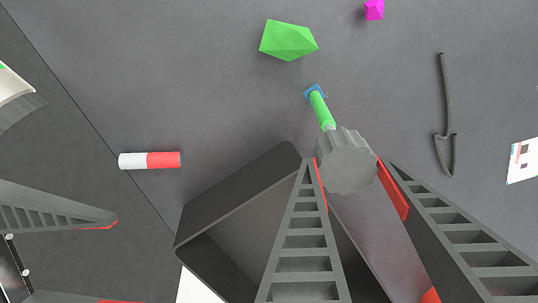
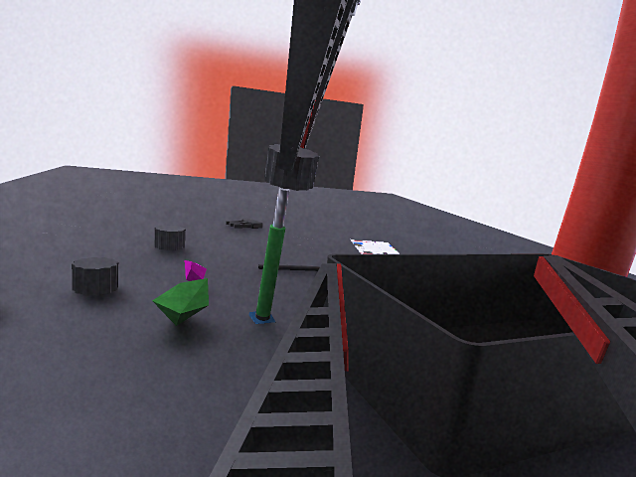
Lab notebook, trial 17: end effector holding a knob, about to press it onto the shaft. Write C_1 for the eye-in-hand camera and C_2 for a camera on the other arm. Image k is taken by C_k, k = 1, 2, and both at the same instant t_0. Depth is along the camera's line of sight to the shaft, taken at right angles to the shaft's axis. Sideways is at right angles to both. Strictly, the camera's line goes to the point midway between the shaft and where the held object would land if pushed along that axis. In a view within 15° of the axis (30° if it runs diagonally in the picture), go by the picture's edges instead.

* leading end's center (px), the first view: (338, 151)
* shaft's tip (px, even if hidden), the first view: (337, 145)
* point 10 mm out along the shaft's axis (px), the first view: (340, 153)
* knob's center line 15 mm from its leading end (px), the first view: (345, 165)
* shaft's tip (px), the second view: (284, 188)
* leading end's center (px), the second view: (288, 182)
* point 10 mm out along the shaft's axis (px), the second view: (286, 173)
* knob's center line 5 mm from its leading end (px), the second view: (289, 174)
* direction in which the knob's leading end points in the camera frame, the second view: [-0.19, 0.91, 0.38]
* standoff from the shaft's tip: 4.5 mm
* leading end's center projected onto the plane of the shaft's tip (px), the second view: (287, 189)
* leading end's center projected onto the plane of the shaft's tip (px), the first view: (337, 148)
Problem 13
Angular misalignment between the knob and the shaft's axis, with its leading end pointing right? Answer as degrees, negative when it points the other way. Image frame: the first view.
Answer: 0
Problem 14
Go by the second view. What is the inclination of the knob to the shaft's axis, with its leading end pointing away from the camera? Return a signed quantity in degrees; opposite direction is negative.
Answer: 0
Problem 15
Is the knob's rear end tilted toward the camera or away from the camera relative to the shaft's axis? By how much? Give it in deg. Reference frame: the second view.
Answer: 0°
